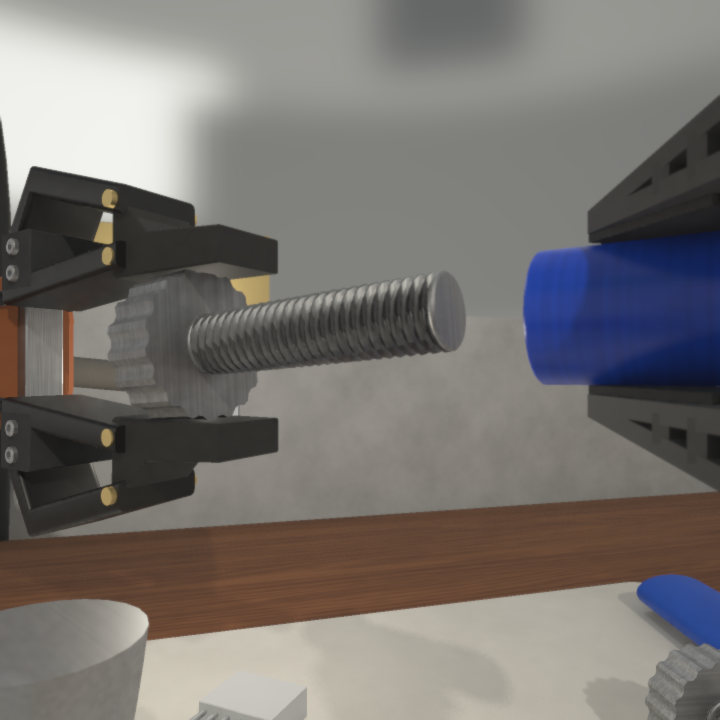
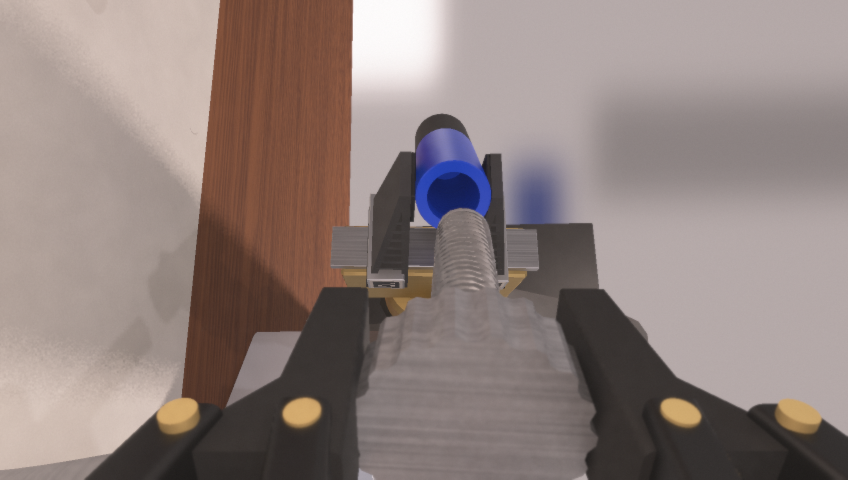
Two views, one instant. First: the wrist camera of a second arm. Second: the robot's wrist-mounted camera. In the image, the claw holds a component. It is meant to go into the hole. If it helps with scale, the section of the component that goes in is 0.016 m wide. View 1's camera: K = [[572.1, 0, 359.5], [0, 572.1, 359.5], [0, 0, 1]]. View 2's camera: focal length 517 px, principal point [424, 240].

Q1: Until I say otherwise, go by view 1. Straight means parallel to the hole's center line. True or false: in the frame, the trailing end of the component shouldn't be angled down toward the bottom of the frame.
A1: True
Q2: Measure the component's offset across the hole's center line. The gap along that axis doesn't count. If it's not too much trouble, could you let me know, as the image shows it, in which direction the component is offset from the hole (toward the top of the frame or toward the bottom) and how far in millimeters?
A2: Toward the top of the frame, 2.4 mm
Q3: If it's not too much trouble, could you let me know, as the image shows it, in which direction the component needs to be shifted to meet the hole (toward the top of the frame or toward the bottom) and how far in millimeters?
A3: Toward the bottom of the frame, 2.4 mm
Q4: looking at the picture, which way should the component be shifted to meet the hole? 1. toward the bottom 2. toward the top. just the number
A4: 1
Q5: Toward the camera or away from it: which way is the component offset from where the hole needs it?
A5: Toward
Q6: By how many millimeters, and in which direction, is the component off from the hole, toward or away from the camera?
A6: 4.9 mm toward the camera
